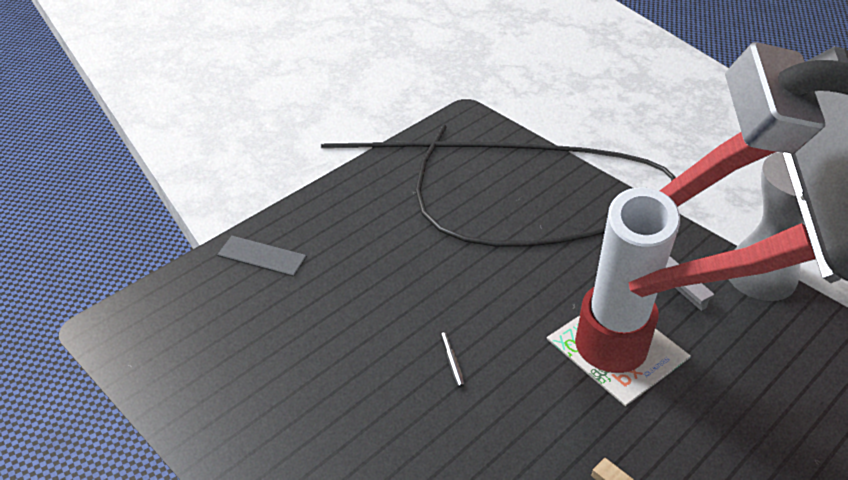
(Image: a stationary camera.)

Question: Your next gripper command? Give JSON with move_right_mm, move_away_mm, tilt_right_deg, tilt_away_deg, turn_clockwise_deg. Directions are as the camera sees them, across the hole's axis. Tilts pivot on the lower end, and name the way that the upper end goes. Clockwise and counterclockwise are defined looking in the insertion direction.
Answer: {"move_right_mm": -0.2, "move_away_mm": 8.4, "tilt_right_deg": 0, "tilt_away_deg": 17, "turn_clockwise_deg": 0}

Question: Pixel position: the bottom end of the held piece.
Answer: [621, 305]

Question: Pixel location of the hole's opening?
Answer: [620, 309]

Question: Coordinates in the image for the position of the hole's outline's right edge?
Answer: [649, 316]

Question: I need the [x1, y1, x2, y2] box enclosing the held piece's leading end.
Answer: [592, 280, 651, 332]

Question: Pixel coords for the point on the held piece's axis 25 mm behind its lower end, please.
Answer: [625, 288]

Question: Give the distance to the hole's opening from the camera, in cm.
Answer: 61.8 cm

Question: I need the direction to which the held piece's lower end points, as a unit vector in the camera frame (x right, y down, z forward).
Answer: [0.09, 0.51, 0.86]

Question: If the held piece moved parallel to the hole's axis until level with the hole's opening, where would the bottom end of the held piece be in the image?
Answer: [618, 318]

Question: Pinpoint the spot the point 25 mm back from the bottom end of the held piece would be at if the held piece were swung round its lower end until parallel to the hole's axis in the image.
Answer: [627, 280]

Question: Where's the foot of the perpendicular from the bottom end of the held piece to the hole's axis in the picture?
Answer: [623, 297]
